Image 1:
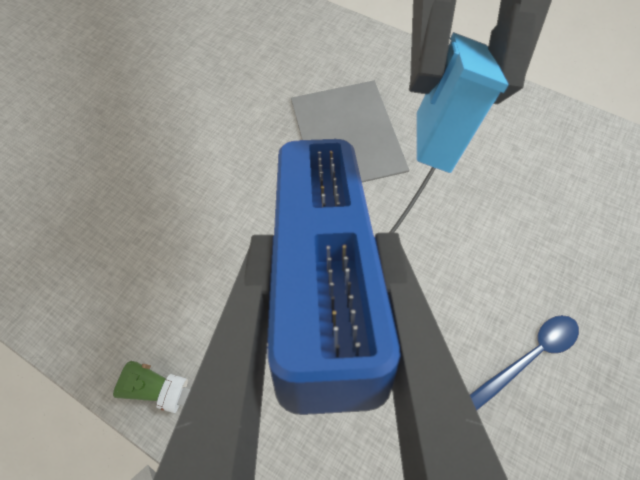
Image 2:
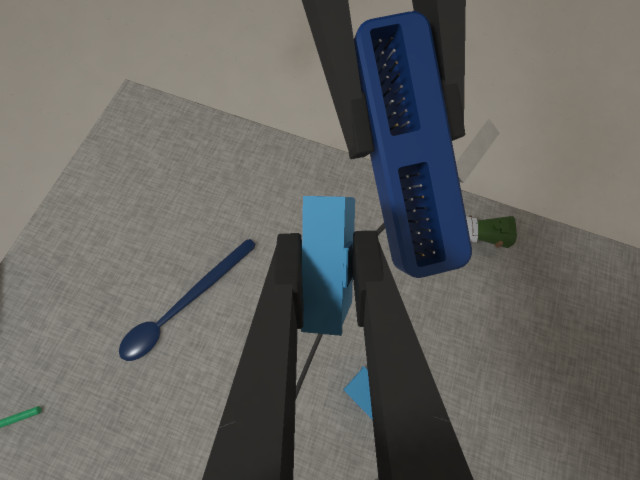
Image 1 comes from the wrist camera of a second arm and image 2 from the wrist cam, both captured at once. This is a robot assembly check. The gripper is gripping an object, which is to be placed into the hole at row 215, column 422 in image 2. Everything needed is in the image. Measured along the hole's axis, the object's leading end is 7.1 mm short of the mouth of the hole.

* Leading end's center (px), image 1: [431, 140]
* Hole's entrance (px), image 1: [328, 171]
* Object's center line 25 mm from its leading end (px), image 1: [473, 61]
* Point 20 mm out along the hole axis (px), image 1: [327, 112]
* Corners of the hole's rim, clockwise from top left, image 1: [308, 143], [340, 142], [351, 206], [312, 208]
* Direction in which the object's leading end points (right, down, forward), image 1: [-0.27, 0.70, 0.66]
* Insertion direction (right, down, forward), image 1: [0.02, 0.73, 0.68]
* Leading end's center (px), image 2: [337, 251]
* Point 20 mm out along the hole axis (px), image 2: [445, 216]
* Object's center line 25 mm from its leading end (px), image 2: [323, 265]
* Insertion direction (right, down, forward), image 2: [-0.09, -0.08, 0.99]
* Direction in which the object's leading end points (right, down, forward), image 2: [0.20, -0.13, 0.97]
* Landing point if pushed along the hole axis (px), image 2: [335, 248]
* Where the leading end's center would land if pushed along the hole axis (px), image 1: [428, 159]
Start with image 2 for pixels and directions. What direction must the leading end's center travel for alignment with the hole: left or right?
Right
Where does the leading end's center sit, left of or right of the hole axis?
Left
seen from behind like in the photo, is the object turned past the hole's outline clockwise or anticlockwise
clockwise
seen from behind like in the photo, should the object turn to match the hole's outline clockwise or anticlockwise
anticlockwise
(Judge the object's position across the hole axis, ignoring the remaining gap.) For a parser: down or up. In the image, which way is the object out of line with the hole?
down
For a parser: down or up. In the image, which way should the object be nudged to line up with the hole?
up
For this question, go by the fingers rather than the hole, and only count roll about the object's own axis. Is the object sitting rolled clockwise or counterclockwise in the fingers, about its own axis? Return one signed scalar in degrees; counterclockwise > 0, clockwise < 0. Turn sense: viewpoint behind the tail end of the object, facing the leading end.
-3
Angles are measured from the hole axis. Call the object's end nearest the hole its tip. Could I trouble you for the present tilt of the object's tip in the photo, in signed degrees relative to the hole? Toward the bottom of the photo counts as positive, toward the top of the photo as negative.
-3°
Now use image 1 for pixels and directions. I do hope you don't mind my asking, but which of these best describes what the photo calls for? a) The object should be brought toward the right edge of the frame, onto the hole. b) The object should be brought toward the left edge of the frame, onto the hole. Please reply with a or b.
b
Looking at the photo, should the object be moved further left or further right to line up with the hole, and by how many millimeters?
Further left, 32 mm
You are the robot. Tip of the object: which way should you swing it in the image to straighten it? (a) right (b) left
a
